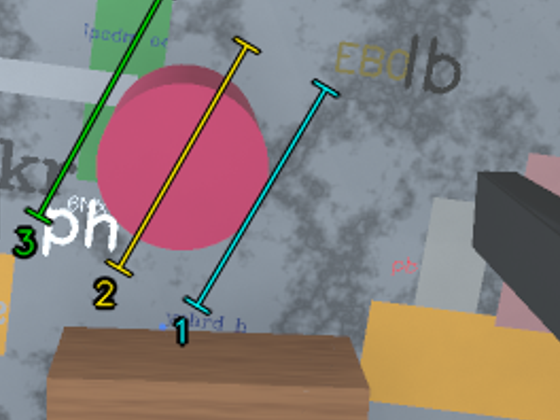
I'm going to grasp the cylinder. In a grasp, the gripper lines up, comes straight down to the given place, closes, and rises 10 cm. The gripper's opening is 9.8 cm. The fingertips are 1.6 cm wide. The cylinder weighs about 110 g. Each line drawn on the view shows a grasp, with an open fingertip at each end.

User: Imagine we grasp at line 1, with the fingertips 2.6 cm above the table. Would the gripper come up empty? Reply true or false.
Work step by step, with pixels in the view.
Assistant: Open fingertips: (197, 305) and (325, 88)
Way in: clear.
The fingers overlap it by 1.4 cm from their tips.
They meet a corner or a slope.
That's too steep for friction to hold.
Answer: true
